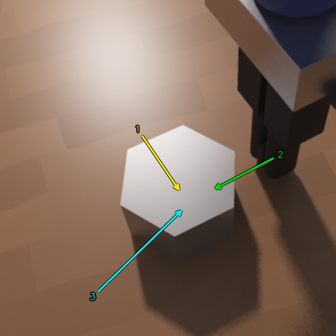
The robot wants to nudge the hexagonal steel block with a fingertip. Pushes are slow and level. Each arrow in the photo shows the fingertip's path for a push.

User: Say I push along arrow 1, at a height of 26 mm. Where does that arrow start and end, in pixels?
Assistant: From [142, 136] to [178, 189]

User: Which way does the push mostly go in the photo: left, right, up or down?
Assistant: down

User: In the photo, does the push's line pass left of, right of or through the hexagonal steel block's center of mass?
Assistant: Through it

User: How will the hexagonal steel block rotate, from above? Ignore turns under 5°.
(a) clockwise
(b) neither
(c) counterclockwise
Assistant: b
